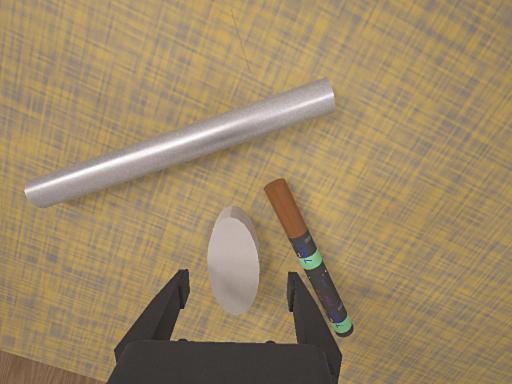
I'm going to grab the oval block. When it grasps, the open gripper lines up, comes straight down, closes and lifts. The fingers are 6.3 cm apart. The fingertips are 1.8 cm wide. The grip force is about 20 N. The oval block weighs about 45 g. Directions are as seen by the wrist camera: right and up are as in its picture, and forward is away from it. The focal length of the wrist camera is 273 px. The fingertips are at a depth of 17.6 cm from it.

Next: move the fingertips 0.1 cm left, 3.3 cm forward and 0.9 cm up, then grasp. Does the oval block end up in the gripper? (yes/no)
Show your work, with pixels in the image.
Open fingertips: (198, 255) and (280, 257)
Their height above the table: 0.5 cm
Way in: clear.
The fingers overlap it by 1.6 cm from their tips.
Width at the pads: 3.6 cm
Once gripped, the pads press on it head-on.
Weight: about 45 g
Center of mass: (234, 261), 0.1 cm horizontally from the middle of where it's gripped
The pads can hold that.
Answer: yes
